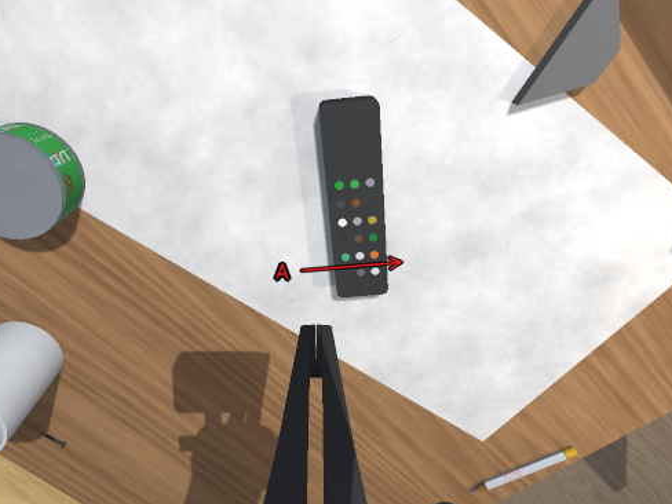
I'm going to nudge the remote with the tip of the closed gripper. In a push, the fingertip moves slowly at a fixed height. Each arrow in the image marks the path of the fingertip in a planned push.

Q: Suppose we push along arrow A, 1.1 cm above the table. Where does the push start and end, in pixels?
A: From (301, 270) to (400, 262)

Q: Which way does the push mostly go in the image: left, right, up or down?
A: right

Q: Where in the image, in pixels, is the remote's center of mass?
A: (355, 203)

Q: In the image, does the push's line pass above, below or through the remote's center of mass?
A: Below it

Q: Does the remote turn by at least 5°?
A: Yes
